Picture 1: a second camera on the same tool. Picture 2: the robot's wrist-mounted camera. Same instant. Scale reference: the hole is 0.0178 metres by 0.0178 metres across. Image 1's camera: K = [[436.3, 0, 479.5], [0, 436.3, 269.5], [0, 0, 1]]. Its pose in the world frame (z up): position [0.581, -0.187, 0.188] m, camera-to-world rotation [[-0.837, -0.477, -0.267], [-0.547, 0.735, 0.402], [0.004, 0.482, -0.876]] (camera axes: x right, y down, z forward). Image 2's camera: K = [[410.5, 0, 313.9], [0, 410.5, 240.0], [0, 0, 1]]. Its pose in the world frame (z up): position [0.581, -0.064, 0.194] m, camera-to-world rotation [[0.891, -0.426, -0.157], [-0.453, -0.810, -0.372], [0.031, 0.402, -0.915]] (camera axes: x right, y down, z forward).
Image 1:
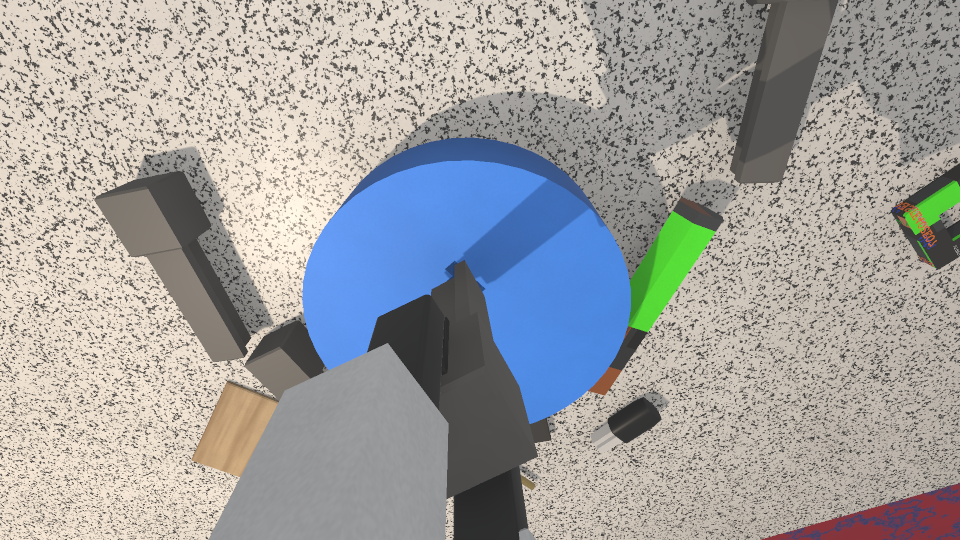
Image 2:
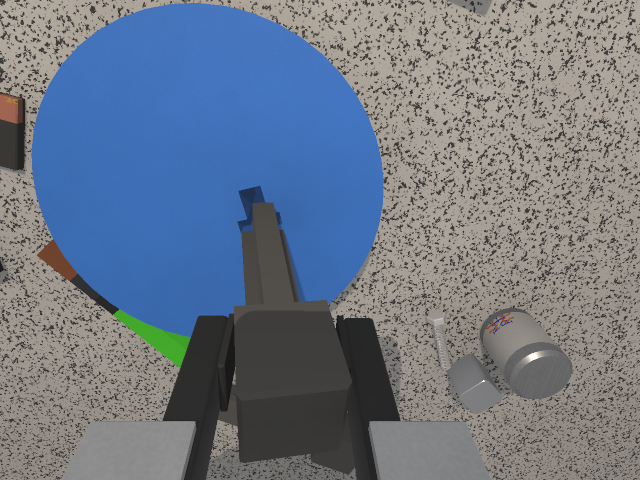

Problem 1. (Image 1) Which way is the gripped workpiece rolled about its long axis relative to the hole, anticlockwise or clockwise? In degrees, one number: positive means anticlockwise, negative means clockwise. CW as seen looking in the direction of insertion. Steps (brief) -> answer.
Across its tip, its midline runs from [439, 295] to [472, 278]
Matched to the hole, that would run from [442, 299] to [469, 274]
So it's rolled about 16° clockwise
=> -16
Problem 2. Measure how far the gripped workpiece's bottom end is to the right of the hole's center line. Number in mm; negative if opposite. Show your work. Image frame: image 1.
Tip at [455, 287], hole at [454, 288]
Gap along the axis ≈ 6.0 mm
Pushed straight in, it lands at [456, 279]
Its miss has a component of 0.9 px to the right
Scale that way ≈ 2.49 px/mm
Offset = 0.9 / 2.49 = 0.4 mm
=> 0.4
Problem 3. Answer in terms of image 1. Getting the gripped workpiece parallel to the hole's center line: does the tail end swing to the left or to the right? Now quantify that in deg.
Left, 2°
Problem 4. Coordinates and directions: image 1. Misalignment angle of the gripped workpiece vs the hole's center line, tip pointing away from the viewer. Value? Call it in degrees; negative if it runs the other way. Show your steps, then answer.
Tip at [455, 287]
50 mm back along its center line: [456, 346]
If it were straight, that would be at [447, 376]
The difference has a component of 28.4 px toward the viewer
At about 2.73 px/mm, that's 28.4 / 2.73 = 10.4 mm
Its tail end leans asin(10.4 / 50) = 12° that way, so its tip points away from the viewer
=> 12
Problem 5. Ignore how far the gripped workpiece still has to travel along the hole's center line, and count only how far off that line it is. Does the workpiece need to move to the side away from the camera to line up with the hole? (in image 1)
Yes
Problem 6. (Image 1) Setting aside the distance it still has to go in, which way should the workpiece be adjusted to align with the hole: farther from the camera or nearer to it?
Farther
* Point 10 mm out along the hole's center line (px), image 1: [453, 301]
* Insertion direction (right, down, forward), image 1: [0.00, -0.48, 0.88]
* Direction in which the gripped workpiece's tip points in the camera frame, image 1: [-0.06, -0.29, 0.95]
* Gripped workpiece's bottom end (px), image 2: [262, 220]
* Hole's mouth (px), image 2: [255, 208]
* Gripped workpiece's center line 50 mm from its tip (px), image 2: [275, 303]
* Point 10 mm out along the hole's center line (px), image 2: [253, 217]
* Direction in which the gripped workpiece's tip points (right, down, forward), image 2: [-0.18, -0.53, 0.83]
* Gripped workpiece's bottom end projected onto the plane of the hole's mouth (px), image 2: [263, 215]
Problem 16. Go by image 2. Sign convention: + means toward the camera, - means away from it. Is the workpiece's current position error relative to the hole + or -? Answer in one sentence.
The error is -.
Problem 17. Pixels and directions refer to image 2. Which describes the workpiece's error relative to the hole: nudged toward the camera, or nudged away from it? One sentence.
It's nudged away from the camera.
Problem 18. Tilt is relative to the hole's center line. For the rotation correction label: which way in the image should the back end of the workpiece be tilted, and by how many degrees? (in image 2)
Left, 11°
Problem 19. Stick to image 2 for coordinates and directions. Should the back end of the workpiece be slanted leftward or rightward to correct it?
It should be slanted leftward.
